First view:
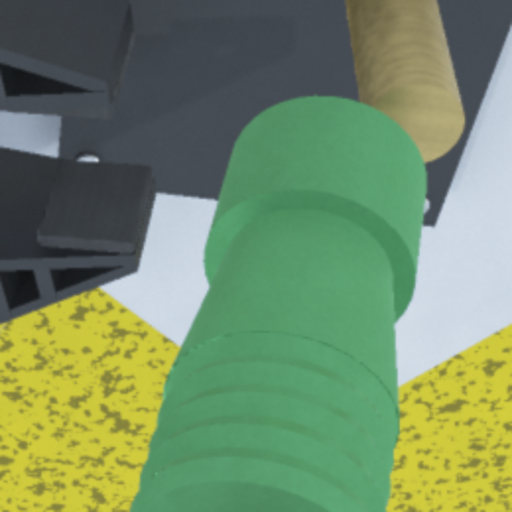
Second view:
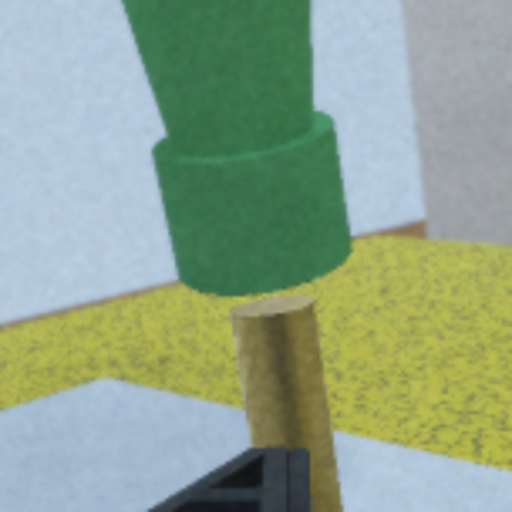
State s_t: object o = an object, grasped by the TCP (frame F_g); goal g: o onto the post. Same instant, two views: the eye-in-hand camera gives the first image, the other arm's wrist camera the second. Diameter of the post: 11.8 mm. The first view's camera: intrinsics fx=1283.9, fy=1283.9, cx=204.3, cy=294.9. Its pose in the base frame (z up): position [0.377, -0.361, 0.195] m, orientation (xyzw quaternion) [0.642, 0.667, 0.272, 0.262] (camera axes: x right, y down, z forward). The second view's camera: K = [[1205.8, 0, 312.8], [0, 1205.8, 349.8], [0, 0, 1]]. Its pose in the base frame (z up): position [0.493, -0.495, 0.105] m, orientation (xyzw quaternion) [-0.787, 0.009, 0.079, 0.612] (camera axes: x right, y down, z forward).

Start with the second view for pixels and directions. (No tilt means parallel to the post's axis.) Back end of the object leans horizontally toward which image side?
Left
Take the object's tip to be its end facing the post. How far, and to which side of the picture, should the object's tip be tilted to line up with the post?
2° to the left
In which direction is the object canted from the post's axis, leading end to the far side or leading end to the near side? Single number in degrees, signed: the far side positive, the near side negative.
11
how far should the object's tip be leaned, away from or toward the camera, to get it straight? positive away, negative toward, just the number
-11°
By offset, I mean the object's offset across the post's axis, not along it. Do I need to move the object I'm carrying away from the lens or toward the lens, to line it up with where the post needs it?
I need to move it away from the lens.
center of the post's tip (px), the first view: (414, 125)
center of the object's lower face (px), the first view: (327, 176)
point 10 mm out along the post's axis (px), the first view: (424, 179)
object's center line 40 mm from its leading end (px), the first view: (274, 440)
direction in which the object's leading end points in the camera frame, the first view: [0.19, -0.68, 0.71]
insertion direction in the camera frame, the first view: [0.00, -0.70, 0.72]
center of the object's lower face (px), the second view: (265, 261)
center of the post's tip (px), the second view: (271, 305)
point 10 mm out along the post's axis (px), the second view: (261, 234)
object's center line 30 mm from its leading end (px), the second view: (223, 25)
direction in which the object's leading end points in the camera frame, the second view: [0.15, 0.90, 0.42]
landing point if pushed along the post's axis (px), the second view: (274, 322)
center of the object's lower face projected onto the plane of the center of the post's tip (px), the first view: (322, 133)
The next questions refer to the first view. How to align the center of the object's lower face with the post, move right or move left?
right
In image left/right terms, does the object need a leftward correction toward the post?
No
